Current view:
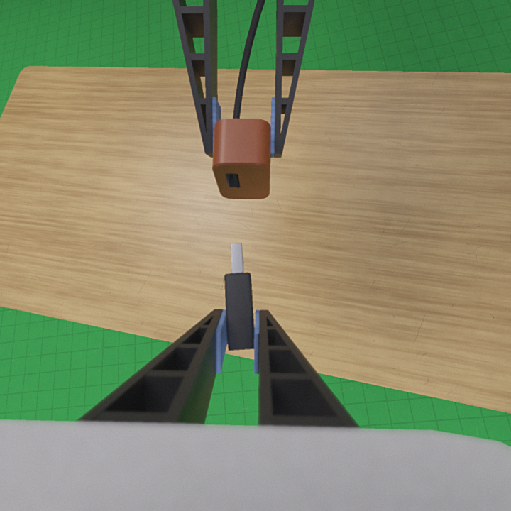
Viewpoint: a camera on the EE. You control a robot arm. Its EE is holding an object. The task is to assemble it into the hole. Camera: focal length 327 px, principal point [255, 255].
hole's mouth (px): [233, 180]
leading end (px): [236, 246]
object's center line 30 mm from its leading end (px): [240, 322]
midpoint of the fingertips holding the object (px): [241, 327]
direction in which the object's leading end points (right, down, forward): [-0.06, -0.97, 0.24]
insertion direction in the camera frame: [0.02, -0.97, 0.23]
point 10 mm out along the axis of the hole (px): [232, 203]
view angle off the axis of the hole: 64 deg
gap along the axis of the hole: 26.7 mm
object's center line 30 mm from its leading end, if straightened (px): [234, 322]
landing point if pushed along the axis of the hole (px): [239, 185]
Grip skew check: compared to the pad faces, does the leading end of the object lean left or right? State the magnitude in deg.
left, 5 deg
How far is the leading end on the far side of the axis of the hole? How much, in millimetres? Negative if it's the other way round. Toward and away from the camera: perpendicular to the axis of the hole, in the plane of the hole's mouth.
4.1
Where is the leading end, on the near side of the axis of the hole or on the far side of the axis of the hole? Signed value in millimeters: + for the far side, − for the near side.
4.1
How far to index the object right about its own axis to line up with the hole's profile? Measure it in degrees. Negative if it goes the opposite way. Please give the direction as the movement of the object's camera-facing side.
-1
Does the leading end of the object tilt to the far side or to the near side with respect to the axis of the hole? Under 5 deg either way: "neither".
neither
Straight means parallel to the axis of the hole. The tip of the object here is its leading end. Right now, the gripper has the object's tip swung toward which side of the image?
Left
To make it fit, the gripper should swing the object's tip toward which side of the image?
Right
